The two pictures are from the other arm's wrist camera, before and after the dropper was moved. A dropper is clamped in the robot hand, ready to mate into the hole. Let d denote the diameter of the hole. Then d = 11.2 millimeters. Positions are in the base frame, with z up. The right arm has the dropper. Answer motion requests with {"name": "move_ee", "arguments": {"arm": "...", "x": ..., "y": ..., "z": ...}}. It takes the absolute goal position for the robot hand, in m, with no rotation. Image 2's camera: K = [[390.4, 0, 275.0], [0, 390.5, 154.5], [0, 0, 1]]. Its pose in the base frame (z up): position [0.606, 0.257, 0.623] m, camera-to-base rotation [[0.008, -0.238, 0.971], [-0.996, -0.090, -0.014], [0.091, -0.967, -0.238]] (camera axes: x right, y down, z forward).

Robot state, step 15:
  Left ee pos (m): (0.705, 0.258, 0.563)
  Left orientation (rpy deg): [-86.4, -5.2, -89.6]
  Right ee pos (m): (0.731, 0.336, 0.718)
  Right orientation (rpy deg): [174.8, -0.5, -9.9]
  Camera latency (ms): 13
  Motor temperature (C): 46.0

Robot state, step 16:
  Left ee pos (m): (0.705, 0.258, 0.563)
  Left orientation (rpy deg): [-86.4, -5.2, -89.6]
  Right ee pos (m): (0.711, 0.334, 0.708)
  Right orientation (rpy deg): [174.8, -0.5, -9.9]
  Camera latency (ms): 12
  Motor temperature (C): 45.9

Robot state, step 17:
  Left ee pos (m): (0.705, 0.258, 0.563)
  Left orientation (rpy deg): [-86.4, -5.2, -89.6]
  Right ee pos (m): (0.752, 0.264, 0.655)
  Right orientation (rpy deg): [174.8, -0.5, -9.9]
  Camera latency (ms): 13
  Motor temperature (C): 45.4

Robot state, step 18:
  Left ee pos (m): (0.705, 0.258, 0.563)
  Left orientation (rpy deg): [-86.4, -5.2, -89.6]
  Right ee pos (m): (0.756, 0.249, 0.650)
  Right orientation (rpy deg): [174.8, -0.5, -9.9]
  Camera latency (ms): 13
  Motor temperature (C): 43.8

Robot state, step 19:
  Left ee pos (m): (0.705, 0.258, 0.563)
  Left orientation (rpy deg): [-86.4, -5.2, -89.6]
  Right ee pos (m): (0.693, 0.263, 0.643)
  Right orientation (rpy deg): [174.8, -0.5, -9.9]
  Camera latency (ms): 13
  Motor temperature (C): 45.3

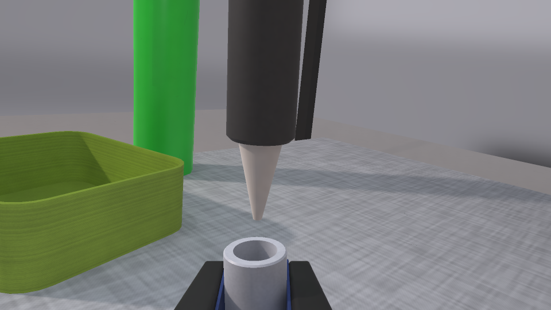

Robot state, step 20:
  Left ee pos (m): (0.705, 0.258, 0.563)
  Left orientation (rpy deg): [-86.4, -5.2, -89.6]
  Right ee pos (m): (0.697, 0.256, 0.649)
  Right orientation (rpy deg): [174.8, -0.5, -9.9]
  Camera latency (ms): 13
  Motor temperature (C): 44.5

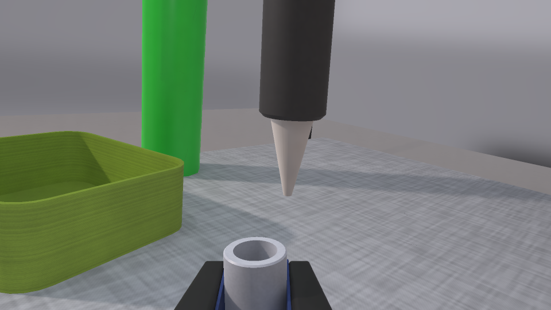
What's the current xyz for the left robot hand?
(0.705, 0.258, 0.563)
